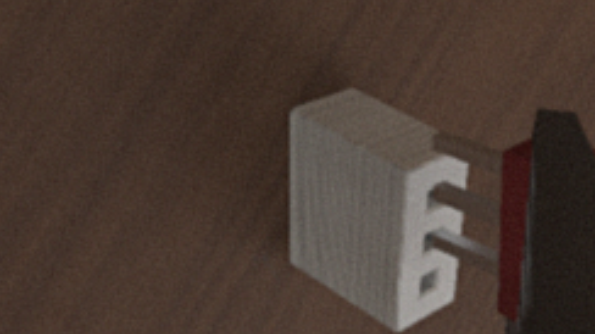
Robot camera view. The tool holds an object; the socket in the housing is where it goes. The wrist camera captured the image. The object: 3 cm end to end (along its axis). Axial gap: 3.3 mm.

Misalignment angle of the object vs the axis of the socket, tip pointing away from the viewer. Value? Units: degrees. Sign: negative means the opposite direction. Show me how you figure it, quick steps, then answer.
If it were straight, the object would be seen about 56° from end-on
It's seen about 52° from end-on
Its tail end leans 56 - 52 = 4° toward the viewer, so its tip points away from the viewer
Answer: 4
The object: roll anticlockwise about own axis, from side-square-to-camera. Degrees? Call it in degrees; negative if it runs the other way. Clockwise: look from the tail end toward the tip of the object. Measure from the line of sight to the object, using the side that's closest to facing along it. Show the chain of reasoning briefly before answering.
Across its tip, its midline runs from (438, 132) to (438, 244)
Square to the camera, that would run from (461, 132) to (414, 247)
So it's rolled about 34° anticlockwise
Answer: 34
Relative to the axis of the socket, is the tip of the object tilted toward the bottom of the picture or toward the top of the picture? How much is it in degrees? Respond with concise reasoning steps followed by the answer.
Tip at (438, 190)
10 mm back along its center line: (489, 211)
If it were straight, that would be at (489, 218)
The difference has a component of 5.9 px toward the top of the picture
At about 7.03 px/mm, that's 5.9 / 7.03 = 0.8 mm
Its tail end leans asin(0.8 / 10) = 5° that way, so its tip points toward the bottom of the picture
Answer: 5° down
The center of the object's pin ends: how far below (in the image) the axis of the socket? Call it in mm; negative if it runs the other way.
-7.2
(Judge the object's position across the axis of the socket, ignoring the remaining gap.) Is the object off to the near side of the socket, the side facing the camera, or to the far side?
near
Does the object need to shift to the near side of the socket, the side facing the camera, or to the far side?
far
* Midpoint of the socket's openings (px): (432, 241)
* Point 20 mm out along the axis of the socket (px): (530, 298)
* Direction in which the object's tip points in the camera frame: [-0.76, -0.33, 0.56]
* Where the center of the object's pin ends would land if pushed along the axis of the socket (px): (421, 181)
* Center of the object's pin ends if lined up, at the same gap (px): (448, 250)
